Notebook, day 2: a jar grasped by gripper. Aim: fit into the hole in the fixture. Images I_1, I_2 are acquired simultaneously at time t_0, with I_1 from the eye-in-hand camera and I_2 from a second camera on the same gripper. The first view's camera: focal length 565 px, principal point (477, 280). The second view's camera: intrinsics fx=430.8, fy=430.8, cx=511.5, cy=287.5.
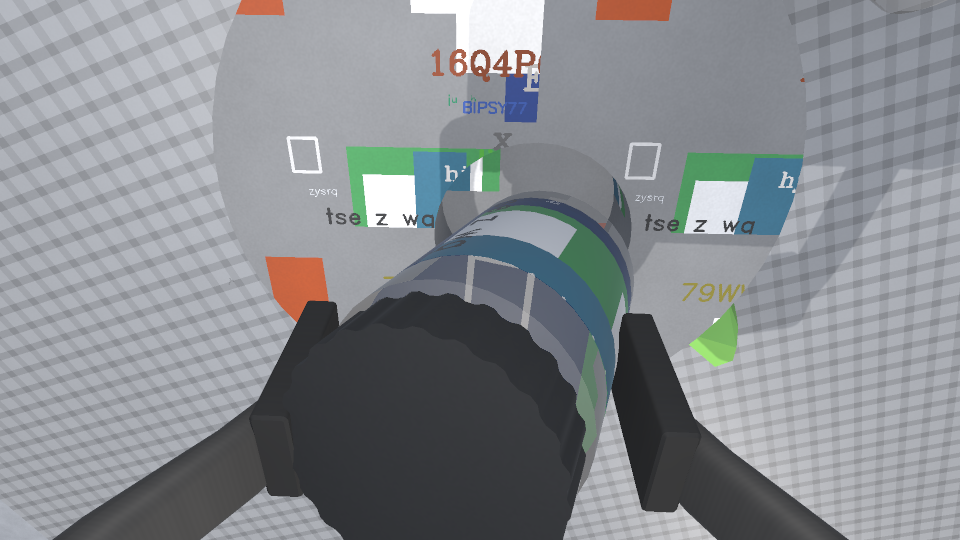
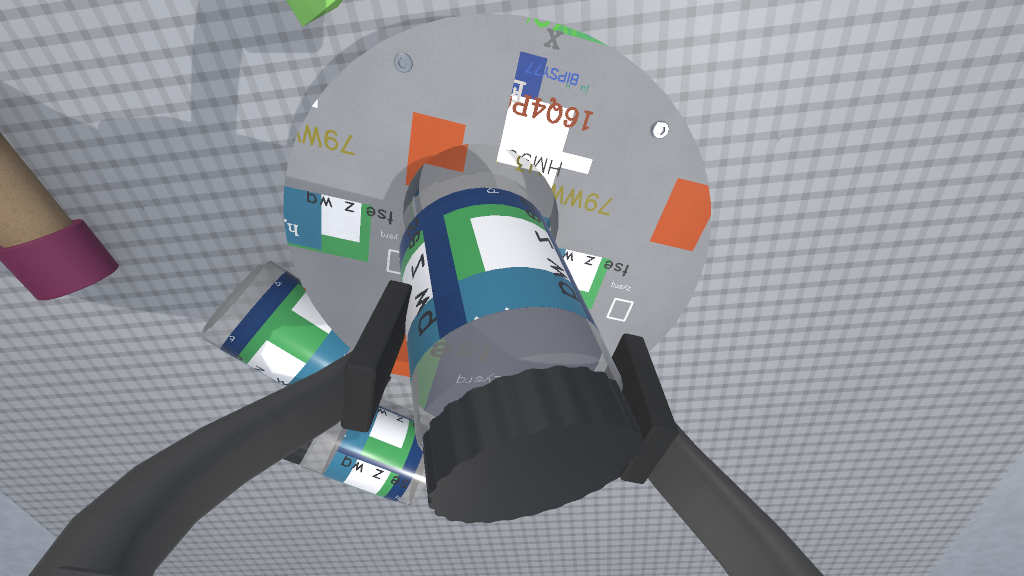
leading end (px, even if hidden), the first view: (544, 276)
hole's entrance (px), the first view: (532, 238)
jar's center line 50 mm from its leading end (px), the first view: (487, 360)
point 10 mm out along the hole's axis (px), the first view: (534, 255)
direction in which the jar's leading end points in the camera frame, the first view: [0.33, -0.34, 0.88]
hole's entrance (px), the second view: (480, 223)
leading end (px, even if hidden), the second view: (470, 232)
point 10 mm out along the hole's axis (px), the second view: (478, 234)
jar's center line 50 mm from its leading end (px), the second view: (503, 350)
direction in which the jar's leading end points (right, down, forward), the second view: [-0.24, -0.70, 0.68]
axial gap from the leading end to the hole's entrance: 0.0164 m
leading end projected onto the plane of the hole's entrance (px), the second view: (475, 214)
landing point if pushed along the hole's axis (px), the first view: (540, 247)
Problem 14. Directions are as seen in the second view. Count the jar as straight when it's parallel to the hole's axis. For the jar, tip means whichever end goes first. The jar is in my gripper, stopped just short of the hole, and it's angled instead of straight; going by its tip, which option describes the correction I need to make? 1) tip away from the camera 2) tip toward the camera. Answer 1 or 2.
1
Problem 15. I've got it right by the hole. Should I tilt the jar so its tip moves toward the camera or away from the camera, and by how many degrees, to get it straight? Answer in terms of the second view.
Tip away from the camera, 10°
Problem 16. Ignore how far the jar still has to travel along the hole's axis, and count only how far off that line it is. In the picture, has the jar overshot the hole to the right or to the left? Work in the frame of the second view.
It has overshot to the left.
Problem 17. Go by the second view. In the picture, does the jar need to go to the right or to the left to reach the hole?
It needs to go to the right.
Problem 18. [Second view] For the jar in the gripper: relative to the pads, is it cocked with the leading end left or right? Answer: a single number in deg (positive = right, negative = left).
-18
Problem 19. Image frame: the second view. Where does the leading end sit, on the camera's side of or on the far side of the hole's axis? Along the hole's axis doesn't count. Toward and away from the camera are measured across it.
camera's side
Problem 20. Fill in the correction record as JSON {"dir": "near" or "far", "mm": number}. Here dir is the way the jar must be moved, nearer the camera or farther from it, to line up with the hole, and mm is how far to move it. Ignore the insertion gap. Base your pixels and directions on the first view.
{"dir": "near", "mm": 3.4}
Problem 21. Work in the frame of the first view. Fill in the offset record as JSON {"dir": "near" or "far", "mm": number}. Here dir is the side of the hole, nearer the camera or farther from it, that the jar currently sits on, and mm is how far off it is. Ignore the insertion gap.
{"dir": "far", "mm": 3.4}
